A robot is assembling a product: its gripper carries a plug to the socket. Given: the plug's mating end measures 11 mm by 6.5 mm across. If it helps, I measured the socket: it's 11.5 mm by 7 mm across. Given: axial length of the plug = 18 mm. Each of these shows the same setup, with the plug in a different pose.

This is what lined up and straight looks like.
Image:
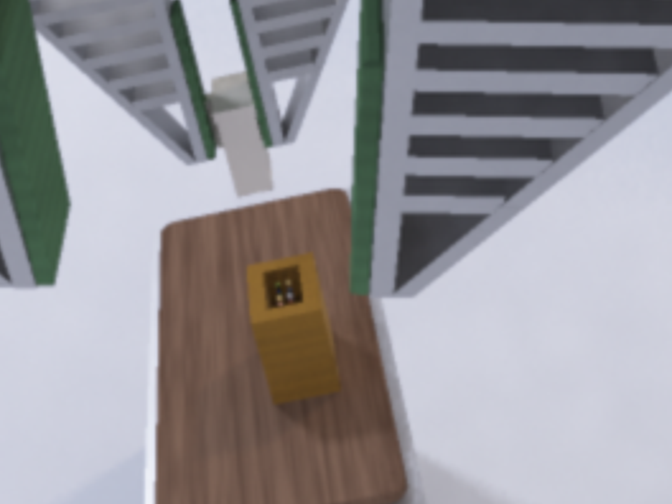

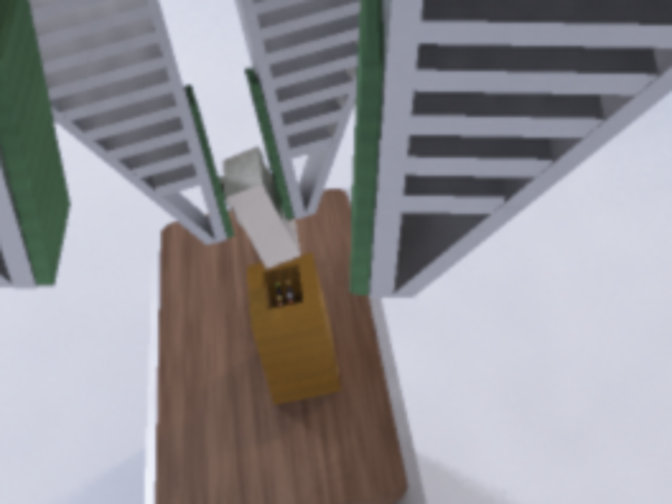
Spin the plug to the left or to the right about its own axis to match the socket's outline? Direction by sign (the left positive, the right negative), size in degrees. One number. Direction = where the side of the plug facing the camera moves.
0
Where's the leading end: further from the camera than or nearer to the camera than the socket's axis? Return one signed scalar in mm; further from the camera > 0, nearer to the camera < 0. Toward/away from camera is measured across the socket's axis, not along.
0.4
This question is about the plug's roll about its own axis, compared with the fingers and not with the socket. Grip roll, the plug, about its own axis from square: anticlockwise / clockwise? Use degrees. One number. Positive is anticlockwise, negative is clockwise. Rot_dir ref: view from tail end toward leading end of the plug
-8
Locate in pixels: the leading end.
(281, 245)

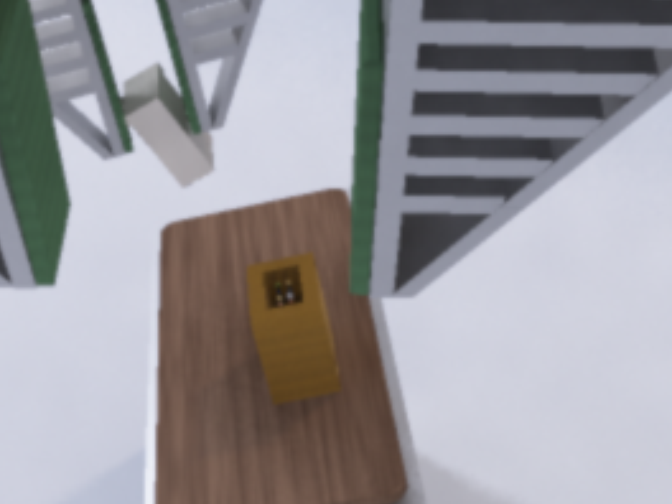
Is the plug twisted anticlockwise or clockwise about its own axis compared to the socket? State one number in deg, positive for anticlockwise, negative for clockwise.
0
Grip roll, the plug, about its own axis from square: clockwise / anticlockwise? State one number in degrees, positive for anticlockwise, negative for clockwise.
-8
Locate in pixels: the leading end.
(198, 163)

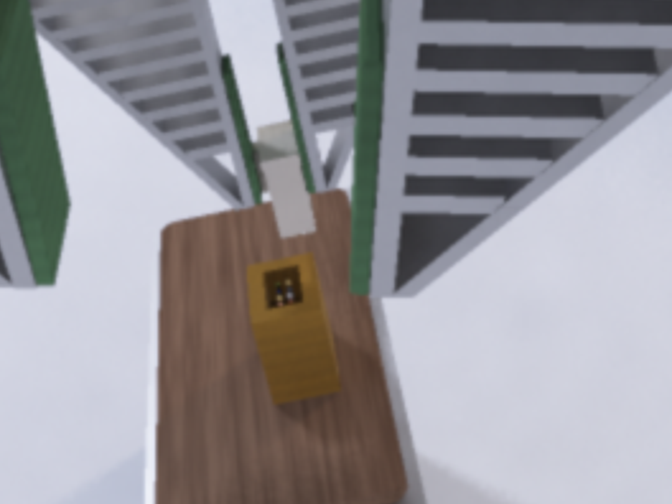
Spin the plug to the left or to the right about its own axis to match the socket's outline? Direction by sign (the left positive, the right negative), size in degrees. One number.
0
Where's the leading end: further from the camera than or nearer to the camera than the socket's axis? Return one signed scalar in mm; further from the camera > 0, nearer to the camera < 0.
8.0
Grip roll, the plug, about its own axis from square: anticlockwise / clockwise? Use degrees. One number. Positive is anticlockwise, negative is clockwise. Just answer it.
0
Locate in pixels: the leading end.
(296, 219)

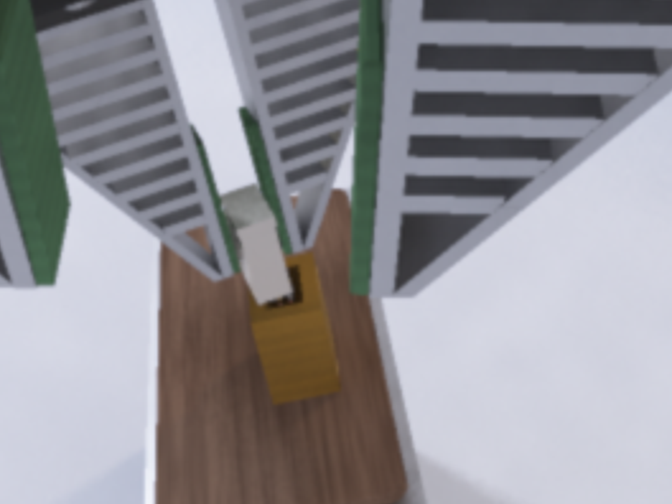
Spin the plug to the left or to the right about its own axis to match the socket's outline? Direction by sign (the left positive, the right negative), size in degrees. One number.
13
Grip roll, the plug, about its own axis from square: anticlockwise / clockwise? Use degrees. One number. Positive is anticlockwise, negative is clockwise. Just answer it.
0
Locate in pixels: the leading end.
(267, 283)

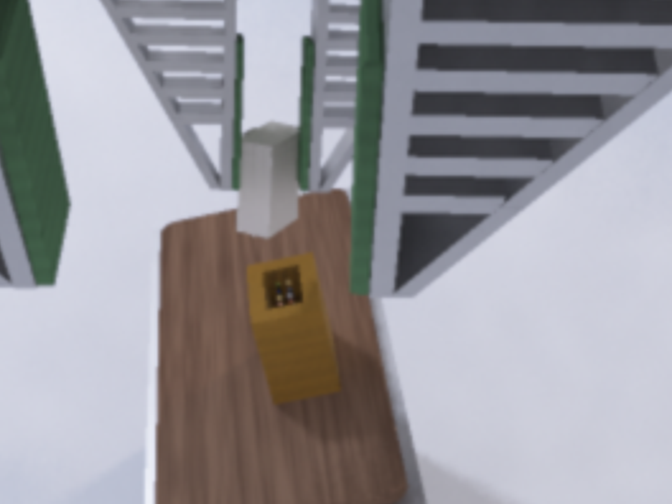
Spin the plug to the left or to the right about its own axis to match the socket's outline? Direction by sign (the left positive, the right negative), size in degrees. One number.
-31
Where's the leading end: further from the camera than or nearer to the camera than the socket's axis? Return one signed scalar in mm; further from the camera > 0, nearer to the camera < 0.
1.7
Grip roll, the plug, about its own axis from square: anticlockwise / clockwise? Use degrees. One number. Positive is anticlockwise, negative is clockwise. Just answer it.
-31
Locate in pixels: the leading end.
(267, 225)

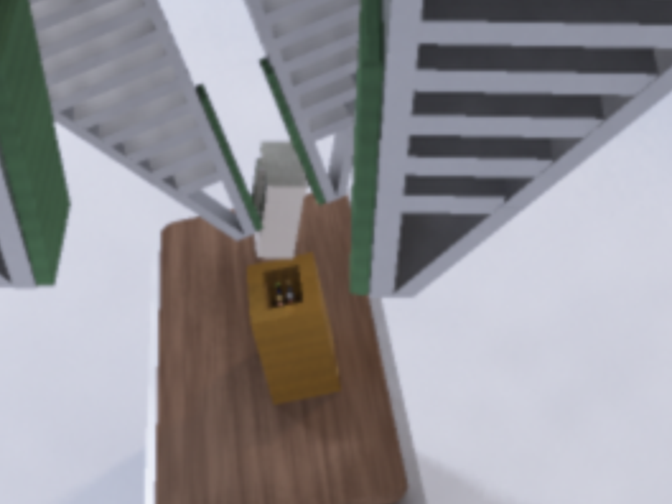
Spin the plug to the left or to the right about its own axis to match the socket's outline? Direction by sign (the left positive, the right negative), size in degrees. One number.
1
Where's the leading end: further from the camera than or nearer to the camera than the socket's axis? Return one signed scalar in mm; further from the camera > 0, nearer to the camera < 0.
2.2
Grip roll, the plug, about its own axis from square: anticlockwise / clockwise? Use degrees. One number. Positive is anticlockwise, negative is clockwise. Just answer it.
-11
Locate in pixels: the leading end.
(272, 238)

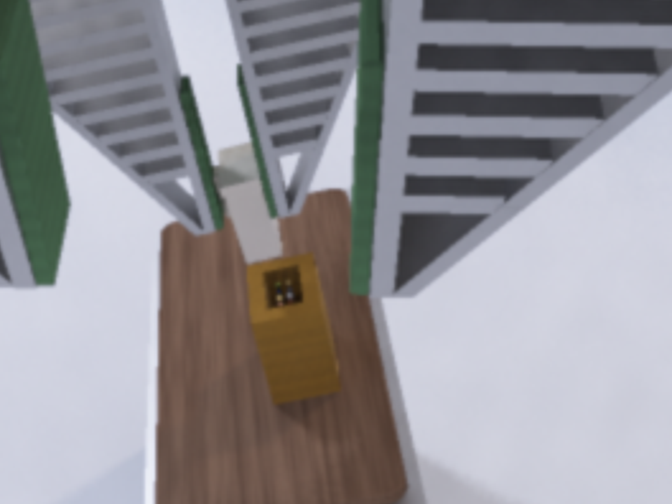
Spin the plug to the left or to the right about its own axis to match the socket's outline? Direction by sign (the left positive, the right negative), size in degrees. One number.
0
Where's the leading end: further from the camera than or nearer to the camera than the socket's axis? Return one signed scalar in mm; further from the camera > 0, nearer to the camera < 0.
1.0
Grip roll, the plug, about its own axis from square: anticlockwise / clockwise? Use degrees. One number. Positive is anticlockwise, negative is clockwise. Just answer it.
0
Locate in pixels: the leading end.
(263, 242)
